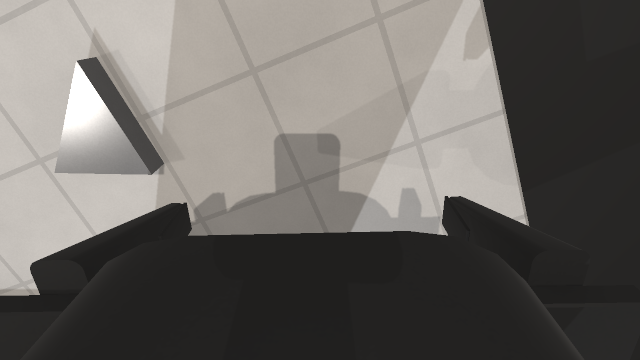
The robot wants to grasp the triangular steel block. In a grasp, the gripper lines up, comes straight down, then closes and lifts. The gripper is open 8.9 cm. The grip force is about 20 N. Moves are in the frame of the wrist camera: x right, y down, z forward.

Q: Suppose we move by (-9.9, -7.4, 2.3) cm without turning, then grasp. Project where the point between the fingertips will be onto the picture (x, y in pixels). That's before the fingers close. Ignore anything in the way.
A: (74, 28)

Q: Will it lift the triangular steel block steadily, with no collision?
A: No
